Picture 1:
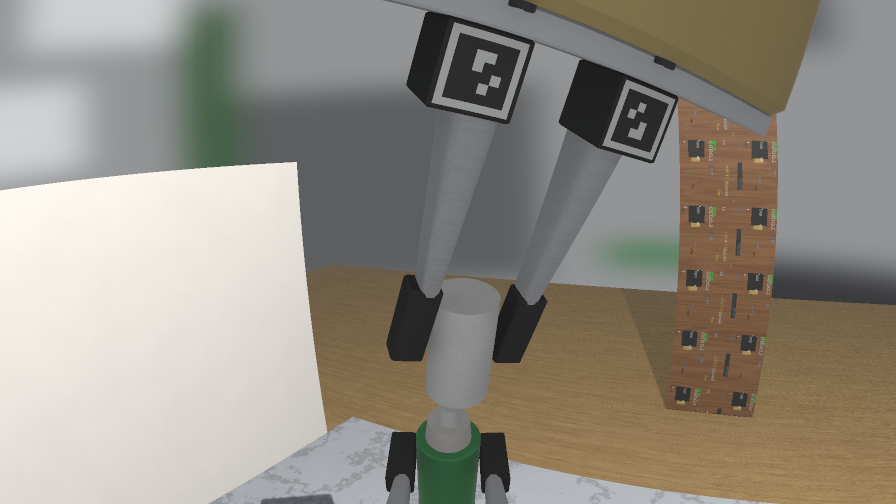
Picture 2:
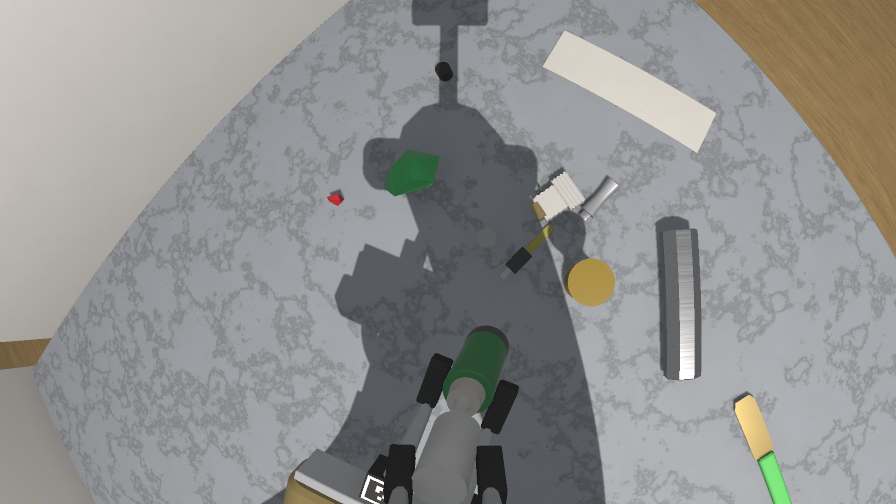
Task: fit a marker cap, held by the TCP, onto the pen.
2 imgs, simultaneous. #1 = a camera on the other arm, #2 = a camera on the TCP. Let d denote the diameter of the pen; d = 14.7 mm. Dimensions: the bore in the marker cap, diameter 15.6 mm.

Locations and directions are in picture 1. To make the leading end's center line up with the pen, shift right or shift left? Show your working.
Leading end at [456, 388], pen at [449, 407]
Gap along the axis ≈ 10.1 mm
Pushed straight on, it lands at [455, 412]
Its miss has a component of 6.6 px right
Scale that way ≈ 3.32 px/mm
Offset = 6.6 / 3.32 = 2.0 mm
=> left
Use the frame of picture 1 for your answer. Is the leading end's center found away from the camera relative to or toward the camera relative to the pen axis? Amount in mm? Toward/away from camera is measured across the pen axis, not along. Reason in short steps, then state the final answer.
Picture 1: leading end at [456, 388], pen at [449, 407]
Picture 2: leading end at [457, 430], pen at [460, 410]
Let g be the gap along the axis, d the offset away from picture 1's camera, and s the offset to the right in picture 1
s ≈ 2.0 mm
In picture 1 it looks 5.8 mm out along the axis: 0.7 g + 0.71 d - 0.01 s = 5.8
In picture 2 it looks 7.3 mm out along the axis: 0.58 g - 0.82 d + 0.01 s = 7.3
Solving: g = 10.1 mm, d = -1.7 mm
=> toward, 1.7 mm
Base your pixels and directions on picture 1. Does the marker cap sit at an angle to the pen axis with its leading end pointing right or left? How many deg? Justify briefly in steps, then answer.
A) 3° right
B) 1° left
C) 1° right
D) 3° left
Leading end at [456, 388]
30 mm back along its center line: [465, 300]
If it were straight, that would be at [459, 300]
The difference has a component of 5.8 px right
At about 3.95 px/mm, that's 5.8 / 3.95 = 1.5 mm
Its tail end leans asin(1.5 / 30) = 3° that way, so its leading end points left
=> D
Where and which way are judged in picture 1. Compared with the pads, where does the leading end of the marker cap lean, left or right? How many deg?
right, 11°
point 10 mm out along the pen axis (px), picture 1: [449, 383]
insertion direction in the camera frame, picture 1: [-0.02, 0.89, 0.46]
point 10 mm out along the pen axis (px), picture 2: [453, 424]
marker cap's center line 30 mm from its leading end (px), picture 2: [439, 484]
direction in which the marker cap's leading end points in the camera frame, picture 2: [0.20, -0.25, 0.95]
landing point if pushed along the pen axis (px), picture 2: [463, 415]
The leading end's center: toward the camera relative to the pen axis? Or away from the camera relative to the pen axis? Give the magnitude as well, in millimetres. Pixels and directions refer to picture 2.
away, 1.8 mm
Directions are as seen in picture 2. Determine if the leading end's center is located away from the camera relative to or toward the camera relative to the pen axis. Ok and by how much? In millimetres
away, 1.8 mm
